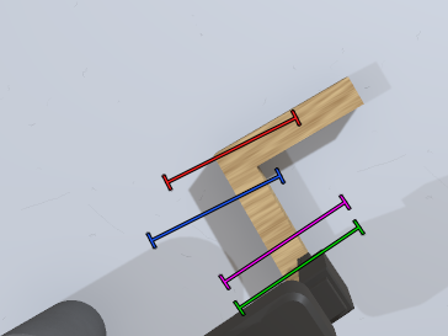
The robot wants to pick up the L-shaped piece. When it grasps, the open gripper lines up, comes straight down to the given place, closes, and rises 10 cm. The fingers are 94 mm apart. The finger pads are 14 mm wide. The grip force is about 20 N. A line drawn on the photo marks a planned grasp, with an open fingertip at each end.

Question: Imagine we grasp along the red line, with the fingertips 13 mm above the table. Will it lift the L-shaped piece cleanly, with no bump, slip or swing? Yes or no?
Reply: No
